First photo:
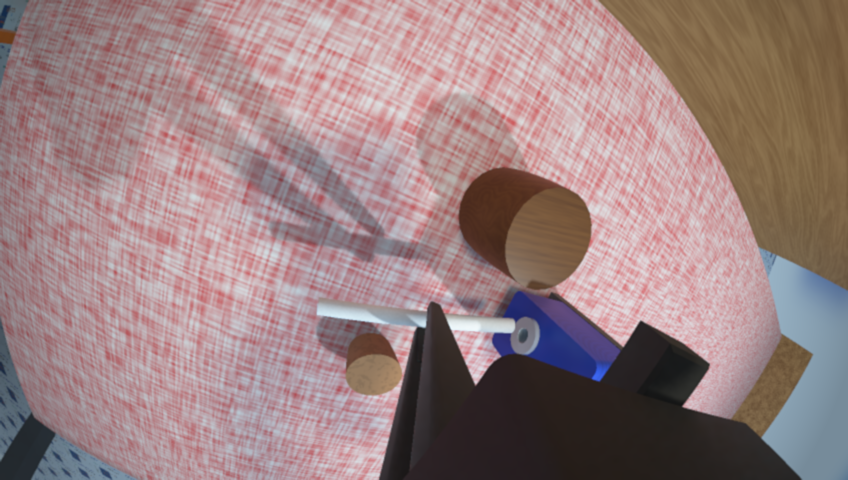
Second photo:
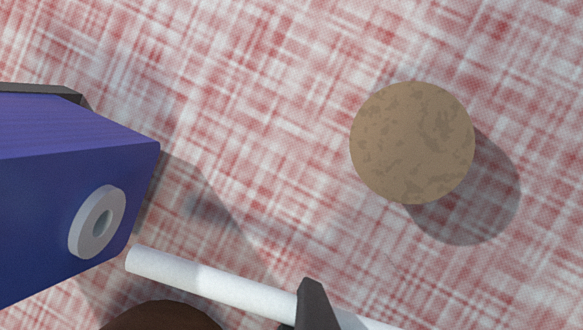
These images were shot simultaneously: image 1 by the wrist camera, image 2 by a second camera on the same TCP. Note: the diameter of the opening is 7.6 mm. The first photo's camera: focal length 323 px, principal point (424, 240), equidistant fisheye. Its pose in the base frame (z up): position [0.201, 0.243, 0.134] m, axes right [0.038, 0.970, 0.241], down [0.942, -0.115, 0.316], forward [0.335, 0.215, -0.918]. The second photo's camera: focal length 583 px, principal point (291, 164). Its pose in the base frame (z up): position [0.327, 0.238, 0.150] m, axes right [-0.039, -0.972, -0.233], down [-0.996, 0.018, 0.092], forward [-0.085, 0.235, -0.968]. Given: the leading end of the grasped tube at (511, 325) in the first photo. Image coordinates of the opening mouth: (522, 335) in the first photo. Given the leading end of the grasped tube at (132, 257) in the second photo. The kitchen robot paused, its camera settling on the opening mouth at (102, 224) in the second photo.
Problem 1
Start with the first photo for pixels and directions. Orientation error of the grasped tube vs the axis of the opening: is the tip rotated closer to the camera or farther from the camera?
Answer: closer

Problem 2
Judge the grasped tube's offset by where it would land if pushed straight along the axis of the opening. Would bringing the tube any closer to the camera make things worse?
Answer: Yes

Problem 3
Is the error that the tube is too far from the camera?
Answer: No
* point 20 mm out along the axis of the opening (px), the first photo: (492, 330)
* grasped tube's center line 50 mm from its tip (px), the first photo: (413, 318)
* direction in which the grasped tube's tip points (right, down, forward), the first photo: [0.94, 0.17, 0.28]
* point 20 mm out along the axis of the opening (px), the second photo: (170, 257)
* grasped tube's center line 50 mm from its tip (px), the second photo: (322, 319)
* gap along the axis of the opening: 10.6 mm
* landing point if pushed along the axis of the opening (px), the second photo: (97, 239)
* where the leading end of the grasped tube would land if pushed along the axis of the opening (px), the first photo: (526, 328)
